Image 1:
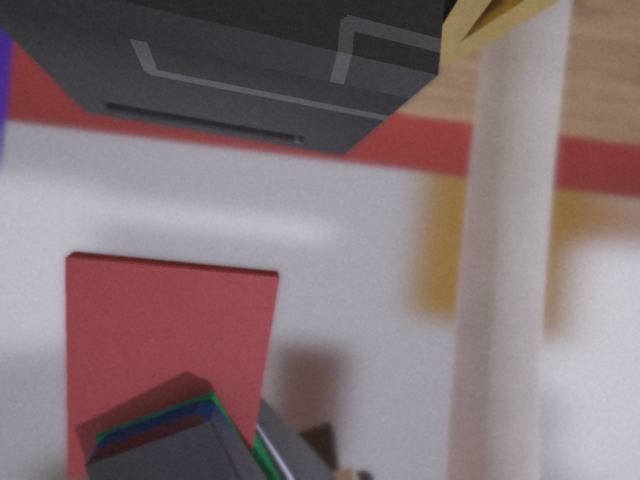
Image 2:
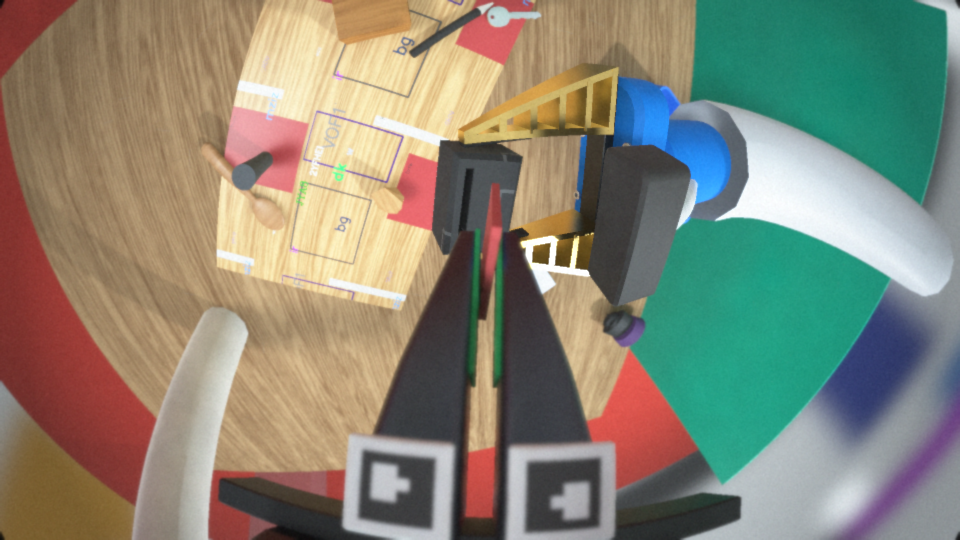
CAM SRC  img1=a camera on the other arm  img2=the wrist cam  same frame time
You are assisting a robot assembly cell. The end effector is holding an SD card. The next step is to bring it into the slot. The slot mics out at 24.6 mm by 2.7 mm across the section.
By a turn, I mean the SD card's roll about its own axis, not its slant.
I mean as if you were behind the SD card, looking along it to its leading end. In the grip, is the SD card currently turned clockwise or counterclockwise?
Clockwise
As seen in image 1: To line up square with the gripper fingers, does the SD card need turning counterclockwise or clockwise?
Clockwise
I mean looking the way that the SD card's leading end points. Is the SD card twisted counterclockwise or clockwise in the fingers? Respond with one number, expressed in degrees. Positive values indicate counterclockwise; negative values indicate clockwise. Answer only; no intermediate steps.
-6
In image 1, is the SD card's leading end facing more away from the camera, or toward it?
Toward
